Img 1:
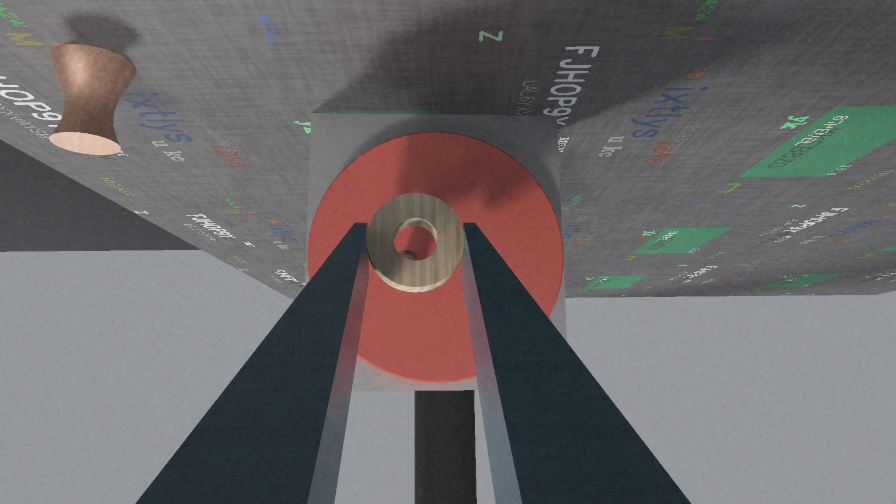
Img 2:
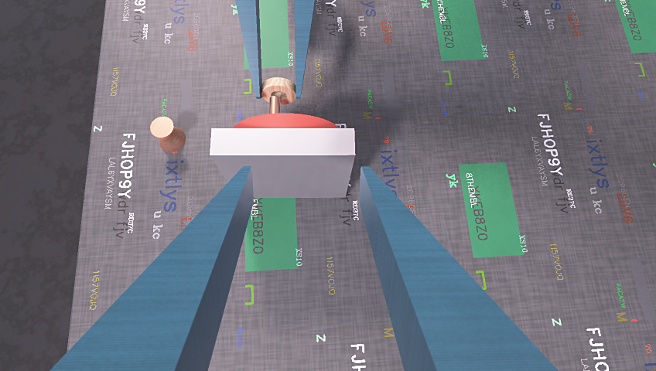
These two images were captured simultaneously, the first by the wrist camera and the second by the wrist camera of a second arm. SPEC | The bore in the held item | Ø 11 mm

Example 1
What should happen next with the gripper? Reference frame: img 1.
Tilt the held item's rear end 4.0° toward the bottom of the picture, pivoting on its leading end. Shift the held item 2 mm left and 4 mm toward the bottom of the picture. Then slide it straight on.
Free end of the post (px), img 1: (406, 262)
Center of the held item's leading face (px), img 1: (414, 246)
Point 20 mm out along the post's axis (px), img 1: (404, 245)
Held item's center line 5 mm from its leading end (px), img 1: (415, 240)
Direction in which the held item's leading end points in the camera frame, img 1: [-0.08, 0.27, 0.96]
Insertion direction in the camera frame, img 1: [-0.05, 0.20, 0.98]
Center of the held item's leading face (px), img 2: (278, 95)
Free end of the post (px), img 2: (274, 96)
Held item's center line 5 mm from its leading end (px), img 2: (279, 89)
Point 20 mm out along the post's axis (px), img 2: (275, 70)
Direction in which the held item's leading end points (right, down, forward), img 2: [-0.02, 0.93, -0.36]
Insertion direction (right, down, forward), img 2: [0.01, 0.96, -0.29]
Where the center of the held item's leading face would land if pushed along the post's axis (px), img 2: (278, 99)
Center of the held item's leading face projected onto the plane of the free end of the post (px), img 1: (414, 248)
